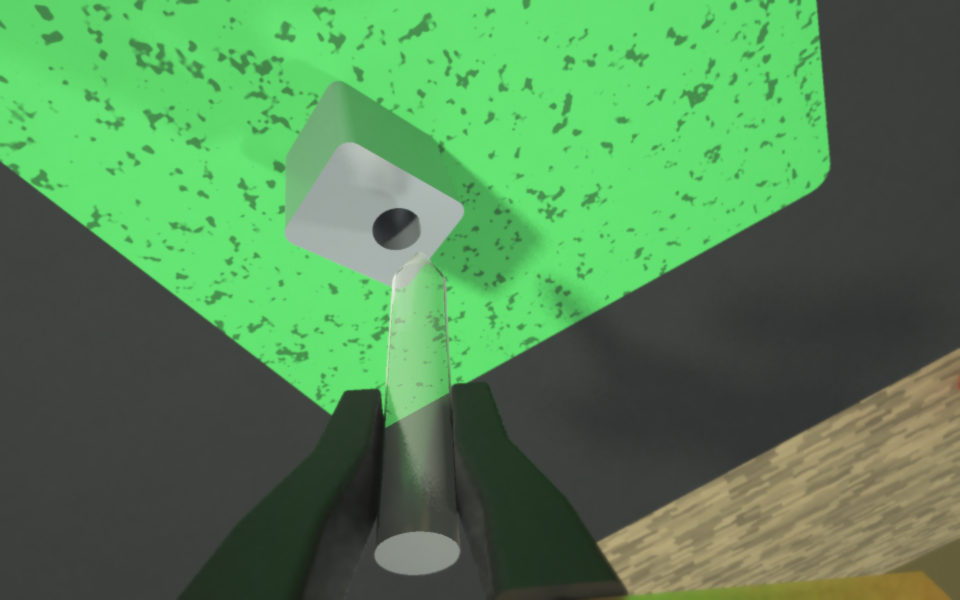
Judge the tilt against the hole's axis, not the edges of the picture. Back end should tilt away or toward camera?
away

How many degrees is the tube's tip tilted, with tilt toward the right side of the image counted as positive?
9.2°

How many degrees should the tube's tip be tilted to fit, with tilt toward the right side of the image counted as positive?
-9.2°

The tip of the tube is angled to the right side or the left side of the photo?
It is angled to the right side.

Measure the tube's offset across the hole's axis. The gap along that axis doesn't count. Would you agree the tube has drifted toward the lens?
Yes

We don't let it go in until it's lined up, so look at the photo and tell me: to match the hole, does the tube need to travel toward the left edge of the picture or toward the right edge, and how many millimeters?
Toward the left edge, 5 mm

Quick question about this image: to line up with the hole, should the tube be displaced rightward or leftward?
It should be displaced leftward.

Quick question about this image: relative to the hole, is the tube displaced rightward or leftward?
It's displaced rightward.
